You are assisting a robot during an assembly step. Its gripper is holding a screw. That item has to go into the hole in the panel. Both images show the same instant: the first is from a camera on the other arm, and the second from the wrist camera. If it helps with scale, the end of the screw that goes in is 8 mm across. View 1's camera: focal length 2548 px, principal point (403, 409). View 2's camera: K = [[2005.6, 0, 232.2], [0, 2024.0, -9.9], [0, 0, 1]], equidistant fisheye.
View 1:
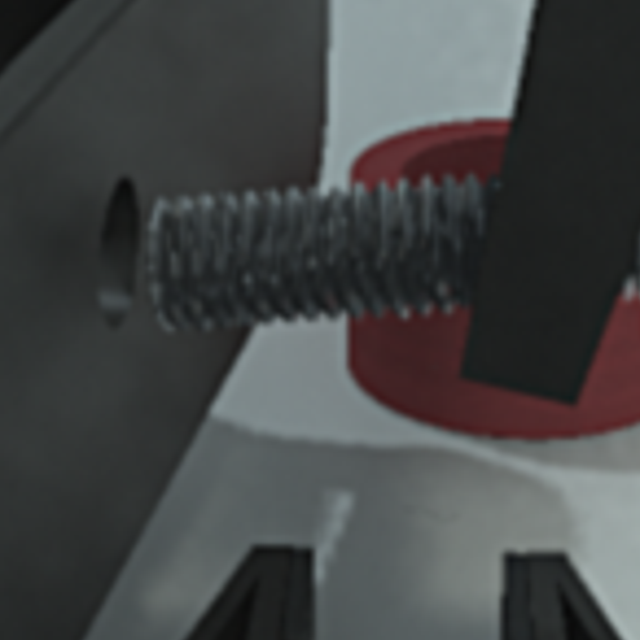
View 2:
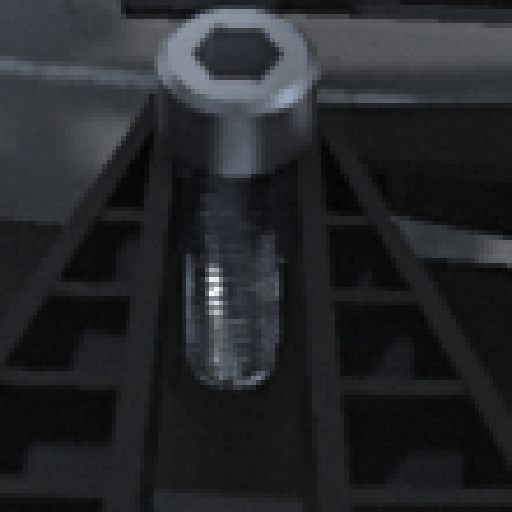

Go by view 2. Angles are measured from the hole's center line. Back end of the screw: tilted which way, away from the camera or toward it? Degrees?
Toward the camera, 9°
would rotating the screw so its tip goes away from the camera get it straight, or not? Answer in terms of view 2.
no
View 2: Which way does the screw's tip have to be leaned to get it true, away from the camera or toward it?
Toward
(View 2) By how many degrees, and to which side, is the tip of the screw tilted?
3° to the right
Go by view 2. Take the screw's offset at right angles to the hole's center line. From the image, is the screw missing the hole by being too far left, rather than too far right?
No
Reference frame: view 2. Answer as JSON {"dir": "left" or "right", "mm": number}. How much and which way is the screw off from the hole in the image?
{"dir": "right", "mm": 0.9}
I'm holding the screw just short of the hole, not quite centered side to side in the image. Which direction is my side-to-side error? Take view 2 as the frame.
Rightward.
